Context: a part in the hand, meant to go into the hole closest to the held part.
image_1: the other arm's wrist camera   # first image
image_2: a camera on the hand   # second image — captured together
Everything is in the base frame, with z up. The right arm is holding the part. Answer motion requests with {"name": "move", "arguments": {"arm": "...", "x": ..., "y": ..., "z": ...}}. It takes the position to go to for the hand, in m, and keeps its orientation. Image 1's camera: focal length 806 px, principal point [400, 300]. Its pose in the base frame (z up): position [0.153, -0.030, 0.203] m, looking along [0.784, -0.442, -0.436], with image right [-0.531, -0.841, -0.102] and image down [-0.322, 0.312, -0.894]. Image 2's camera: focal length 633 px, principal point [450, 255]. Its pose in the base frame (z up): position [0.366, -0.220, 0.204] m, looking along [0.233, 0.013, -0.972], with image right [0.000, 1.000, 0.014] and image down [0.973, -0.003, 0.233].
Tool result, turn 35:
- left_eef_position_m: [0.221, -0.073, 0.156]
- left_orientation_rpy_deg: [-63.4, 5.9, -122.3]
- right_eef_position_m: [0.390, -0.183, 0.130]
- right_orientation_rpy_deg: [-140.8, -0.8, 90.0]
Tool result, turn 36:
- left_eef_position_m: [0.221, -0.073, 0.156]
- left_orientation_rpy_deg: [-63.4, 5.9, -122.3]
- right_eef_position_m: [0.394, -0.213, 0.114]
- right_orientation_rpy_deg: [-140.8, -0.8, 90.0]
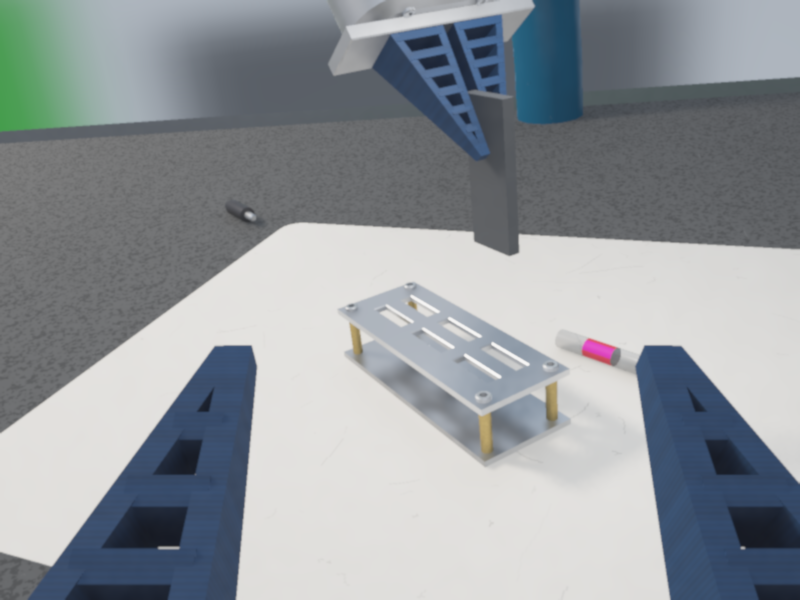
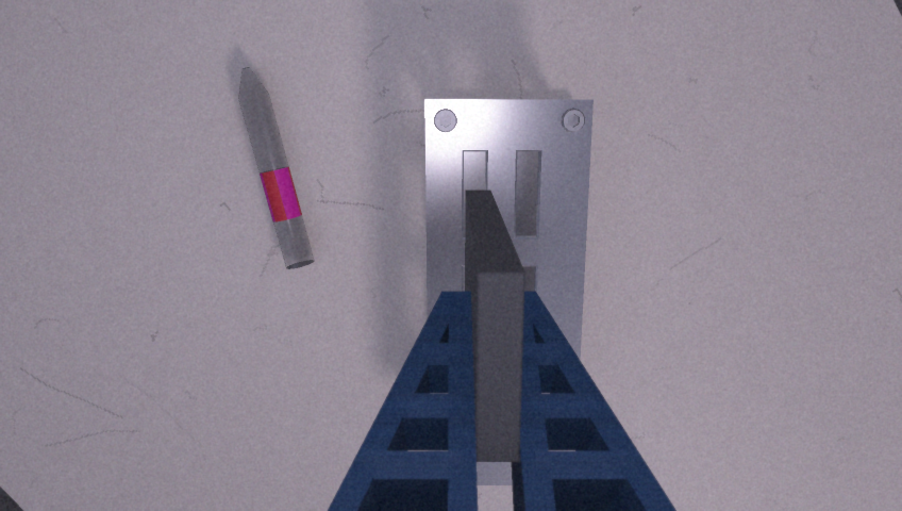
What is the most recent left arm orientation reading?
[-63.4, 5.9, -122.3]
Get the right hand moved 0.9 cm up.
{"name": "move", "arguments": {"arm": "right", "x": 0.394, "y": -0.213, "z": 0.123}}
